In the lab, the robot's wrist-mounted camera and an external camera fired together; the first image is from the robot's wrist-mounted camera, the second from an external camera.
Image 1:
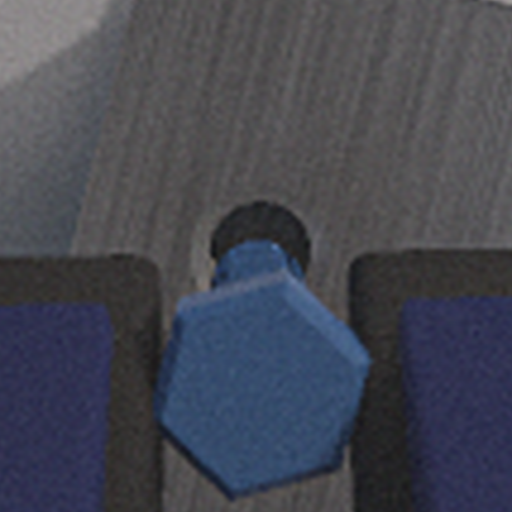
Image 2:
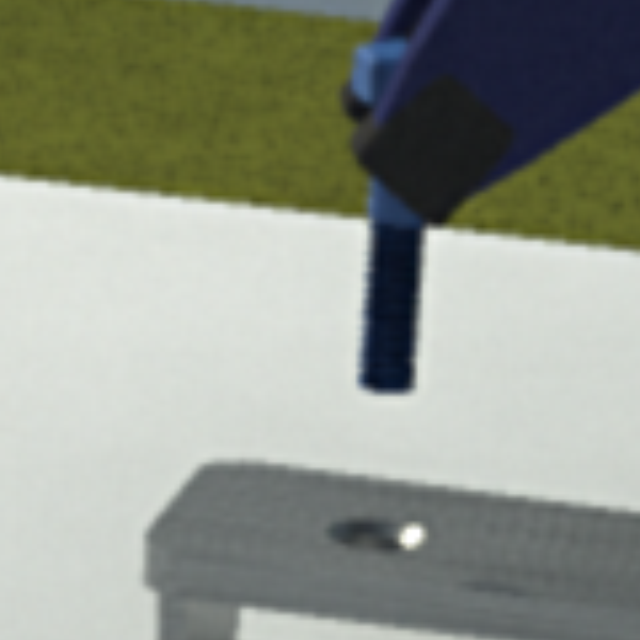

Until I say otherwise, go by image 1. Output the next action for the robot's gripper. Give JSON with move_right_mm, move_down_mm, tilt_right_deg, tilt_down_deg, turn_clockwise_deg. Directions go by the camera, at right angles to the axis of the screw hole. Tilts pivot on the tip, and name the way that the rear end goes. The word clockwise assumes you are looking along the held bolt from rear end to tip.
{"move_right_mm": 0.3, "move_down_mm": 0.1, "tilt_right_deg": 0, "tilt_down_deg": 0, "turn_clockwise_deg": 0}
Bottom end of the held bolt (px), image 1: x=257, y=285
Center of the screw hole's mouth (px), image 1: x=260, y=254
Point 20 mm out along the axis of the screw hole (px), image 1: x=262, y=297
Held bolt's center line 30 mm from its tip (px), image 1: x=258, y=377
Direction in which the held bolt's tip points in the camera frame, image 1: [0.00, -0.05, 1.00]
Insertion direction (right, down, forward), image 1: [-0.01, -0.05, 1.00]
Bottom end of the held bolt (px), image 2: x=385, y=387
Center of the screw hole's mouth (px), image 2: x=376, y=535
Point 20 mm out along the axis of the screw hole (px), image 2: x=389, y=343
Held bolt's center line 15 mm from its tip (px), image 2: x=396, y=240
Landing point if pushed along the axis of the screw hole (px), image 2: x=375, y=535
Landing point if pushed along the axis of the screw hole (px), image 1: x=256, y=253
